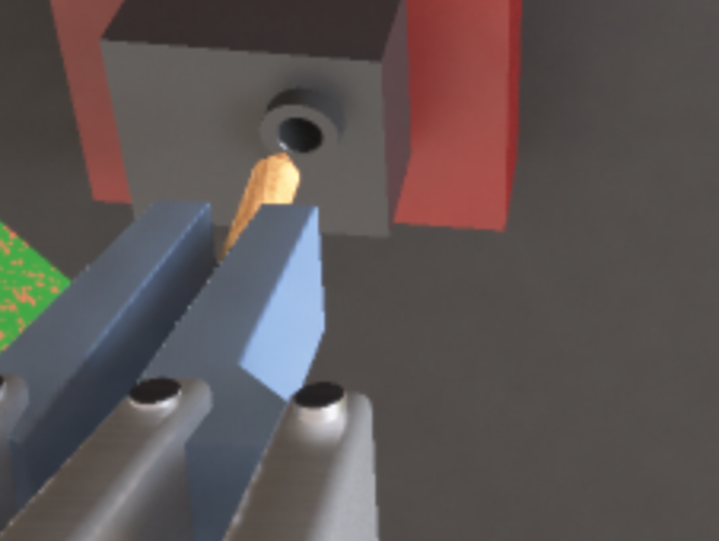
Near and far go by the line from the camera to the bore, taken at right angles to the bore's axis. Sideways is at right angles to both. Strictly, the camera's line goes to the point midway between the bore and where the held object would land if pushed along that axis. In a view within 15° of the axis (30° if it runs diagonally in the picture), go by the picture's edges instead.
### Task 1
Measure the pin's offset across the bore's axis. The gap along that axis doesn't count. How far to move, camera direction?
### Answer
4.0 mm away from the camera.
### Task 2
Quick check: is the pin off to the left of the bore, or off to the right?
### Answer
It's off to the left.
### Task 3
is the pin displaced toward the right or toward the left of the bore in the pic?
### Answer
toward the left
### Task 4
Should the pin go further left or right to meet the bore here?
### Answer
right
